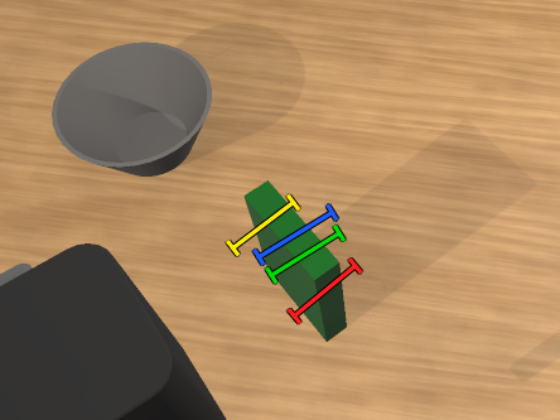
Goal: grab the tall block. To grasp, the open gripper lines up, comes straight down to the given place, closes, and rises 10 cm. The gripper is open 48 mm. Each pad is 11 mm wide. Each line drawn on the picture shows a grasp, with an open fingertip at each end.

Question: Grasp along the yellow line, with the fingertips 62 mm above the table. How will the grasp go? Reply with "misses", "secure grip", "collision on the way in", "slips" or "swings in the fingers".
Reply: secure grip
